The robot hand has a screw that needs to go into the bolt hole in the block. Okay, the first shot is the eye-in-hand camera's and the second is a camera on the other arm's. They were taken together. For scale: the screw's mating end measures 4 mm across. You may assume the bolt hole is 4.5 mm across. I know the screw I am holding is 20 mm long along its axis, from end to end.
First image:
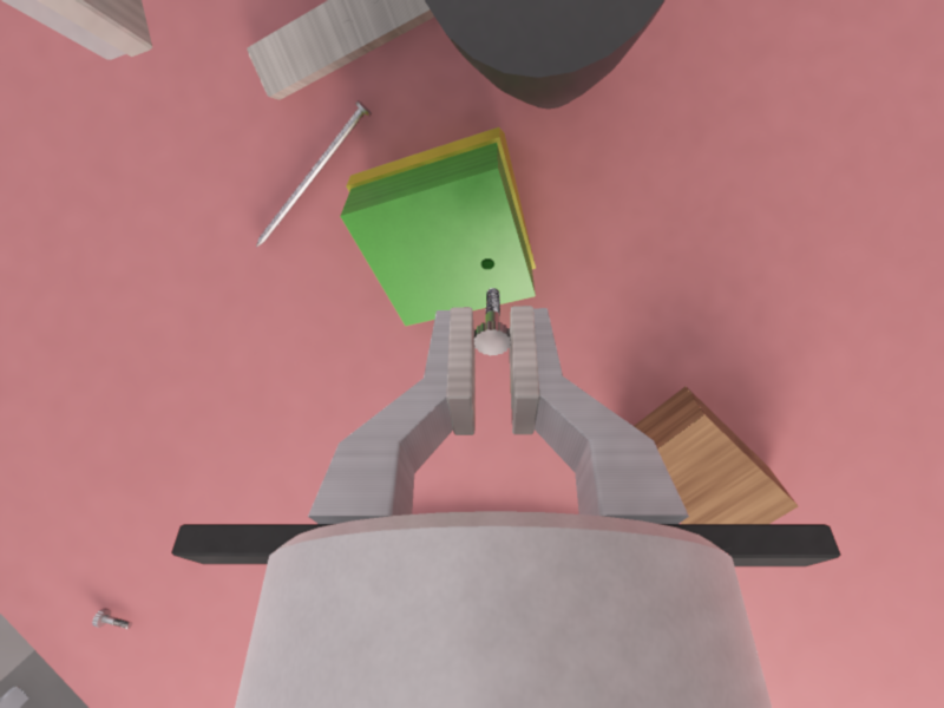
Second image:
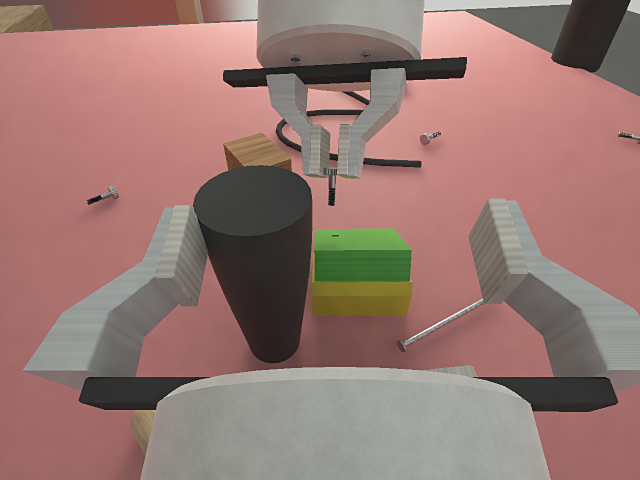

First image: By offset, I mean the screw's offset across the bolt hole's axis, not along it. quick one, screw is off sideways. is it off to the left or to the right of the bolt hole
to the right
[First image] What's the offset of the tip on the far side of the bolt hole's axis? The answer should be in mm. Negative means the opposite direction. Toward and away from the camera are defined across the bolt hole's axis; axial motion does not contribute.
-3.0
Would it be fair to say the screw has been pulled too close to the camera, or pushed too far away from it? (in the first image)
pulled
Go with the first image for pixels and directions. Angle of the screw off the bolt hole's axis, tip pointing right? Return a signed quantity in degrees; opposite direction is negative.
1.4
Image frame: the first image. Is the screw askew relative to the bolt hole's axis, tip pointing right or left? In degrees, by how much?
Right, 1.4°
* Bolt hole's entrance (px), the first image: (487, 264)
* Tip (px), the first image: (493, 292)
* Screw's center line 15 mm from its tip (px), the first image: (492, 329)
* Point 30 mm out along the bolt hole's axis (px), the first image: (488, 331)
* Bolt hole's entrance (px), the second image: (335, 235)
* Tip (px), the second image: (331, 205)
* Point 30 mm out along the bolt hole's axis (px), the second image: (335, 181)
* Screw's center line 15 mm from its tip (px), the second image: (332, 177)
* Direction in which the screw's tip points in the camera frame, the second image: [-0.02, 0.96, 0.26]
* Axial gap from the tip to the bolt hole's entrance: 17.6 mm
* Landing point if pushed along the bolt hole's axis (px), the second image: (331, 236)
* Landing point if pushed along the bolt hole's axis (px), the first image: (492, 255)
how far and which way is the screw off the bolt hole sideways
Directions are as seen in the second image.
2.2 mm left
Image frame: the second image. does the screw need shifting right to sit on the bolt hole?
yes
